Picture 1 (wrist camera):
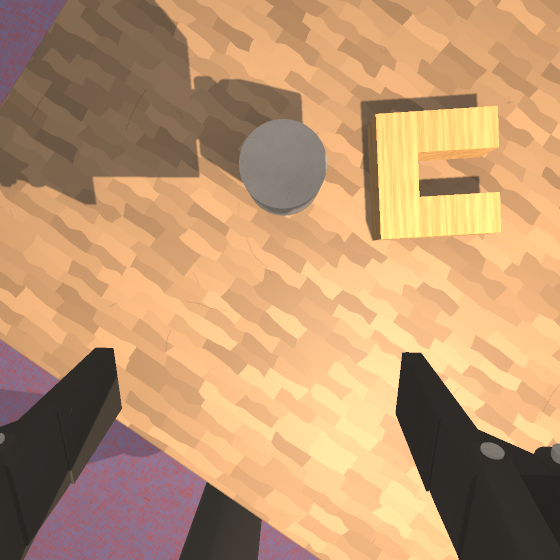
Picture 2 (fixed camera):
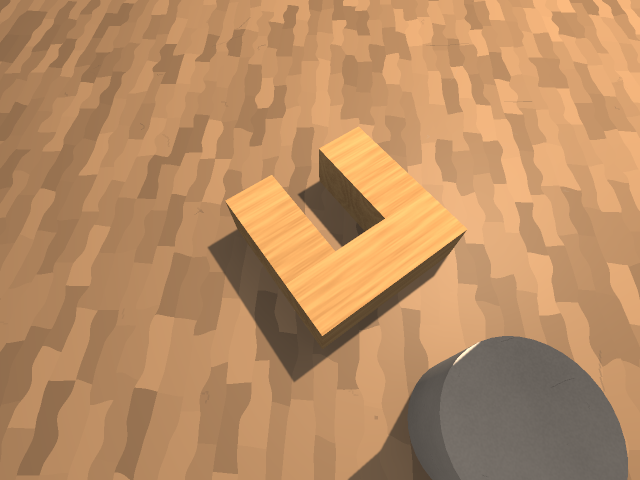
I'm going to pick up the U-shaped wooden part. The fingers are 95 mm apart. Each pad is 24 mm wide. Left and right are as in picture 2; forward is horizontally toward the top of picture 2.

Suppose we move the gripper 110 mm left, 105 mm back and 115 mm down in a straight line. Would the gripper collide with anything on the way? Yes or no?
No
